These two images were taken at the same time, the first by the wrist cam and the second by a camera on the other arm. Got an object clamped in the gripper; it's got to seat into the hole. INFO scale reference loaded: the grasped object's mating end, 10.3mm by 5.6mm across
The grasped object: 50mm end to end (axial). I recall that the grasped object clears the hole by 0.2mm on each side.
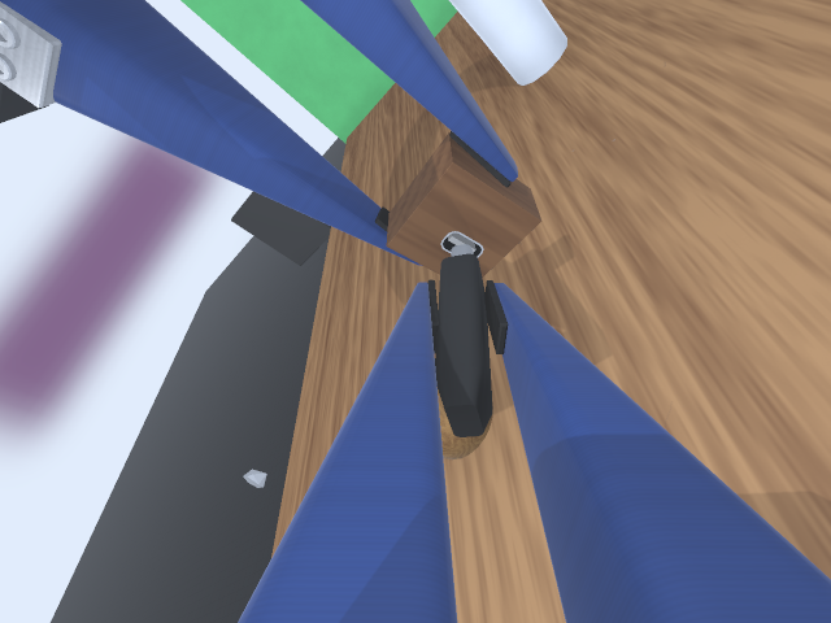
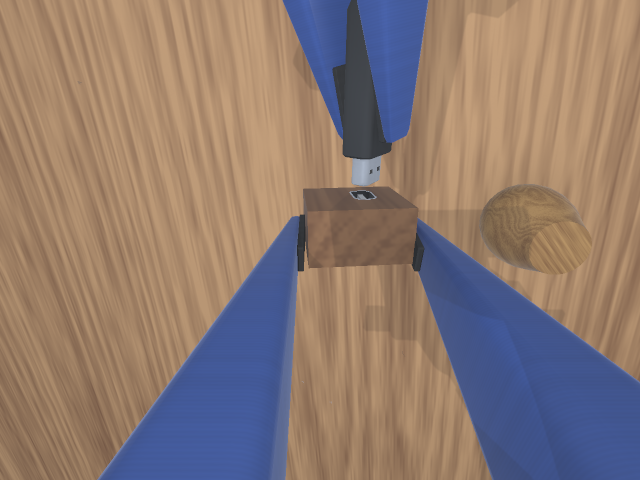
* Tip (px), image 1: (464, 260)
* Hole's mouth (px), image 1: (462, 247)
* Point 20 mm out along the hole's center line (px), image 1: (468, 298)
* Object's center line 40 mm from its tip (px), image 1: (464, 379)
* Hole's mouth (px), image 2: (362, 194)
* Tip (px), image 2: (365, 181)
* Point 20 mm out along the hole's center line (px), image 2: (365, 126)
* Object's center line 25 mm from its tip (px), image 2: (371, 92)
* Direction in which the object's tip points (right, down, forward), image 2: [0.00, 0.90, 0.43]
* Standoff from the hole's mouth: 0.0038 m
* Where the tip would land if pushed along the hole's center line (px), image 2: (365, 194)
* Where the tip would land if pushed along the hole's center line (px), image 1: (462, 251)
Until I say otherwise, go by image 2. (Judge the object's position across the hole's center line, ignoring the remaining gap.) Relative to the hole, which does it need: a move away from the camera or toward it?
toward
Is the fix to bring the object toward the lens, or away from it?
Toward the lens, 1.2 mm.
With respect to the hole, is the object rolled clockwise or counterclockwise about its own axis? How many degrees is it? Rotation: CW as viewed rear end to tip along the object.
Clockwise, 41°
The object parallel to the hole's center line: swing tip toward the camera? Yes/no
Yes
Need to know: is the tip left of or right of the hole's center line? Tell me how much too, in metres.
Right, 0.0008 m
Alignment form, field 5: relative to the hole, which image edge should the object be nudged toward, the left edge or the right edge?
Left edge
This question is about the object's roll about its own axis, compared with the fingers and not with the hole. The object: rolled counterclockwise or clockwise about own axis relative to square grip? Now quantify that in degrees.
Counterclockwise, 16°
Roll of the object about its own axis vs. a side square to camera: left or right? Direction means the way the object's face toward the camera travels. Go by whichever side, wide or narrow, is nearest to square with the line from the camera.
Left
